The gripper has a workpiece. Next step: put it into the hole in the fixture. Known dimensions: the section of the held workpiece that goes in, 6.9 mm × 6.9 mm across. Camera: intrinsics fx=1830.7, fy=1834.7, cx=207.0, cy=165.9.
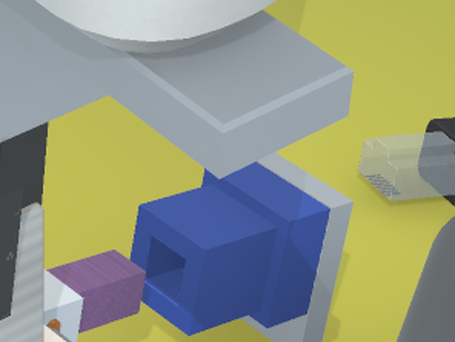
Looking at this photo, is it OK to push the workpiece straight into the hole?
Yes. It's lined up and straight, so guide it straight in.

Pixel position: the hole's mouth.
[163, 270]

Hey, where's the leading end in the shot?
[127, 280]

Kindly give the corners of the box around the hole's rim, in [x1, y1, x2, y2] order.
[143, 235, 184, 304]

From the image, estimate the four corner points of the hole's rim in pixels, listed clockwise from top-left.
[150, 235], [184, 259], [176, 304], [143, 280]

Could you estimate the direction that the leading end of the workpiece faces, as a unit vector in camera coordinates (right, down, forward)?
[0.73, -0.20, 0.66]

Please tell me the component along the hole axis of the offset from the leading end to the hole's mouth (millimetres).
6.9

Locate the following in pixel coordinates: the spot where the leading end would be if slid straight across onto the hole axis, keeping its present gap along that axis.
[127, 281]

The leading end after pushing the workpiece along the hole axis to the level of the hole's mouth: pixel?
[163, 269]

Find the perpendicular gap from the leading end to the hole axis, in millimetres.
0.2
